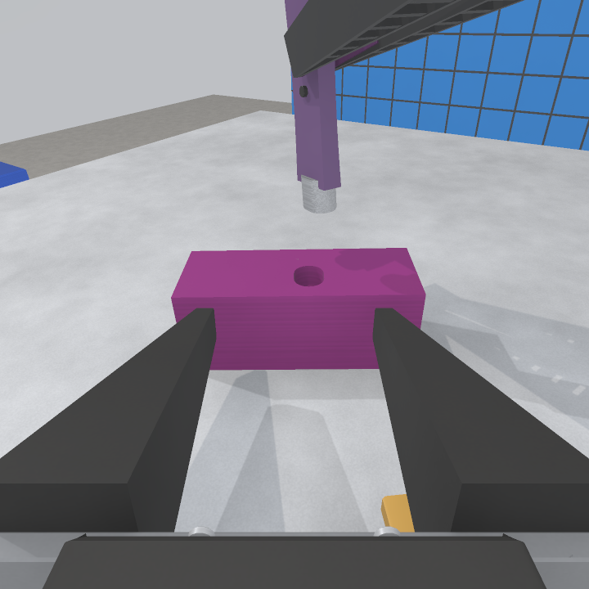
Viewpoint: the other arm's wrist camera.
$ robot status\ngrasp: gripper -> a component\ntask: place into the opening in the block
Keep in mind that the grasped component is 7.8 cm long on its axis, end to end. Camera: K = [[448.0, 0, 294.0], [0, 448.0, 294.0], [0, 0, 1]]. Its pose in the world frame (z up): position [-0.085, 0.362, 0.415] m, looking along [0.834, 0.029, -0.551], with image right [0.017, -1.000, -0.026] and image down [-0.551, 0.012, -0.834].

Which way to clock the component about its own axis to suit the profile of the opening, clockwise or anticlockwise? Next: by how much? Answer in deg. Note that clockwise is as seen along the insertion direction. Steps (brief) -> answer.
Across its tip, its midline runs from (308, 210) to (330, 205)
Matched to the opening, that would run from (306, 208) to (332, 207)
So it's rolled about 30° anticlockwise
=> Clockwise, 30 degrees
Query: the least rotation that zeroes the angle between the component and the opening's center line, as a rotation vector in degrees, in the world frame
[3, -5, 0]
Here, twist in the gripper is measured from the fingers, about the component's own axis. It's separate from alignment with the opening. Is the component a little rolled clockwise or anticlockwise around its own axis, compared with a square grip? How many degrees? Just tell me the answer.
Clockwise, 7 degrees
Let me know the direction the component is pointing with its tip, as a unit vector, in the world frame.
[-0.08, -0.05, -1.00]
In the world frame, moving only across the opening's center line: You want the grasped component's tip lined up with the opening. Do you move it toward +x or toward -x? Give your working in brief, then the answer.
Move to the right ≈ -4.5 mm, along [-0.02, -1.00, 0.00]
Move further from the camera ≈ -5.5 mm, along [1.00, -0.02, 0.00]
x: -4.5 × -0.02 + -5.5 × 1.0 = -5.4 mm
=> -x
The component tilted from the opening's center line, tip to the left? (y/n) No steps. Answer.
No
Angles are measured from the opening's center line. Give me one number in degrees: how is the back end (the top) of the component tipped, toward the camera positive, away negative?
-5°
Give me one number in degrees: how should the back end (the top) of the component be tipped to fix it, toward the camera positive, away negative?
+5°
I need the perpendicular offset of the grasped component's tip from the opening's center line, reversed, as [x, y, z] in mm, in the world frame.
[-5.4, 4.6, 0.0]
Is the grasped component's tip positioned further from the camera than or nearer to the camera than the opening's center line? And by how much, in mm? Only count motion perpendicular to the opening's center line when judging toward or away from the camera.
Further, 5.5 mm
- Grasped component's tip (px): (319, 207)
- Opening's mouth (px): (308, 275)
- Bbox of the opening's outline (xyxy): [293, 265, 324, 286]
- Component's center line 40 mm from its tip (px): (313, 99)
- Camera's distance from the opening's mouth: 19.0 cm
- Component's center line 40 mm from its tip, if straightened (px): (320, 100)
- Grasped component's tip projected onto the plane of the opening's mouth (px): (319, 269)
